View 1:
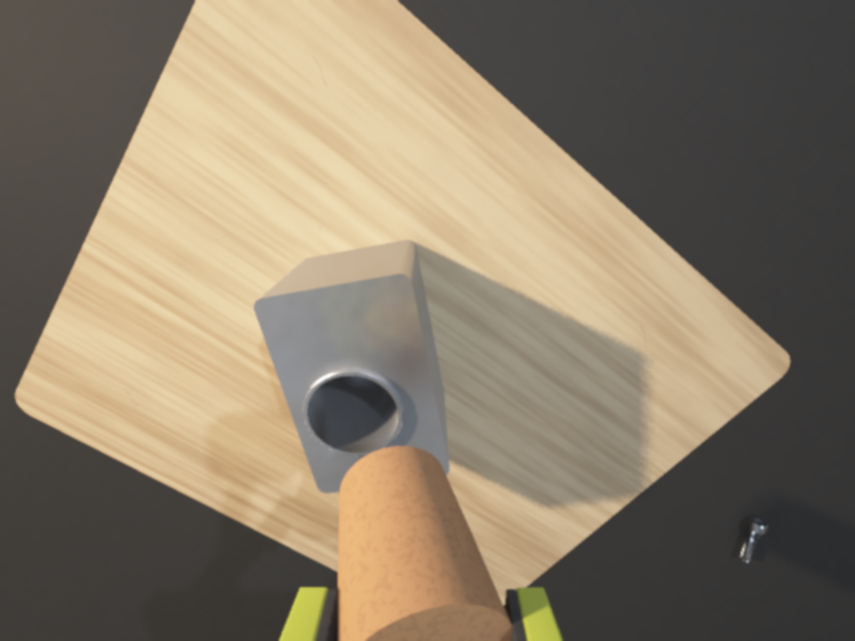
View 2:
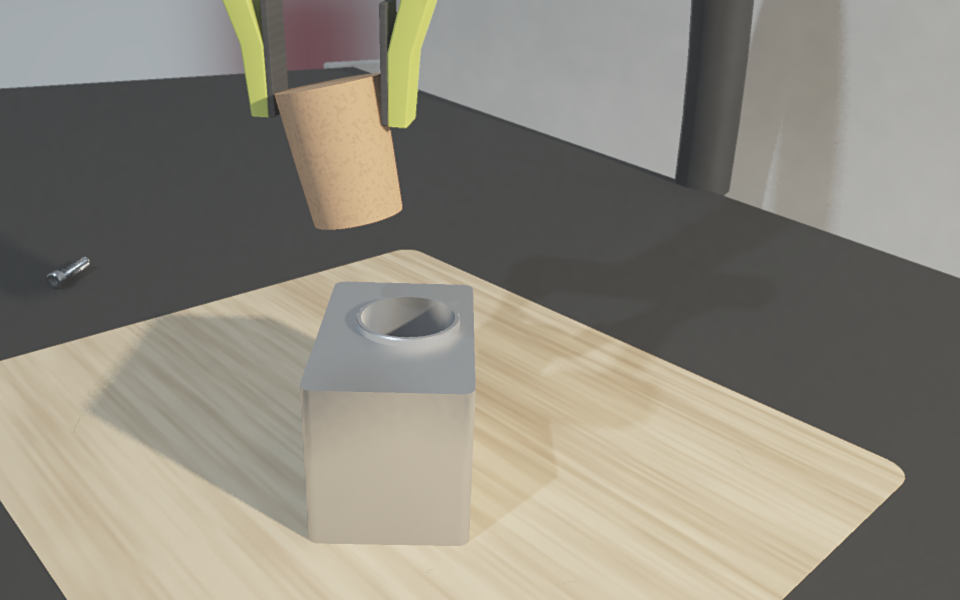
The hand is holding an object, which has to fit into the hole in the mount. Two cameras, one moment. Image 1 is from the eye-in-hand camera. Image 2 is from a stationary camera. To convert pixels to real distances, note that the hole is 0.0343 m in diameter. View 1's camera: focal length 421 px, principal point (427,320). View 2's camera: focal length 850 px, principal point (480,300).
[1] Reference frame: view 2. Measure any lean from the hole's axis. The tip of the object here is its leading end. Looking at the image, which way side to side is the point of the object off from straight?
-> Right

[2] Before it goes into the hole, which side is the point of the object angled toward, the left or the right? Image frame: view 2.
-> It's angled toward the right.

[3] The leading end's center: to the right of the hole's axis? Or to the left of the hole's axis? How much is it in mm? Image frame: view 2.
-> left, 17.3 mm

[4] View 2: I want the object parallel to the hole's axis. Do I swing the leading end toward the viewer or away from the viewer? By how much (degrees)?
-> away, 7 degrees

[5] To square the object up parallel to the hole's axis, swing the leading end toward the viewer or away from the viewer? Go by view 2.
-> away

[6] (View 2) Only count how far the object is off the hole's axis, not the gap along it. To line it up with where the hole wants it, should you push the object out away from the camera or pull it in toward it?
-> Pull in

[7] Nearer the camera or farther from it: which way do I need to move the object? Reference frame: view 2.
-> Nearer the camera.
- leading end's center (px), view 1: (393,488)
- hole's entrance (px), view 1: (352,415)
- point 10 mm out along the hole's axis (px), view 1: (348,432)
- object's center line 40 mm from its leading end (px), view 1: (423,632)
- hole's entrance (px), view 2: (408,316)
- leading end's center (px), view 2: (358,216)
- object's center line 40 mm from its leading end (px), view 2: (332,101)
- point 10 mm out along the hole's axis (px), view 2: (408,291)
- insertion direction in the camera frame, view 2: [-0.04, 0.91, 0.41]
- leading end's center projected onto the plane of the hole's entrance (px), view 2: (360,311)
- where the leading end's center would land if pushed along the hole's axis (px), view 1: (400,415)
